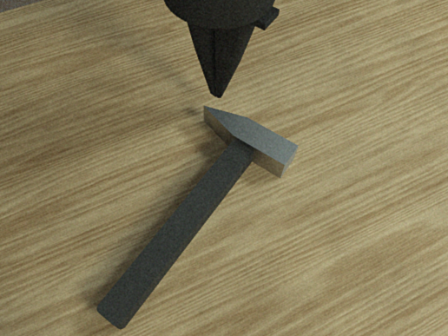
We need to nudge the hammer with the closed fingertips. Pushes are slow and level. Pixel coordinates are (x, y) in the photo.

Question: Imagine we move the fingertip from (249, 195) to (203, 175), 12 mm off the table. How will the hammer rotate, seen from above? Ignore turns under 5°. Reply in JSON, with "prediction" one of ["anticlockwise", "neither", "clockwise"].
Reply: {"prediction": "clockwise"}
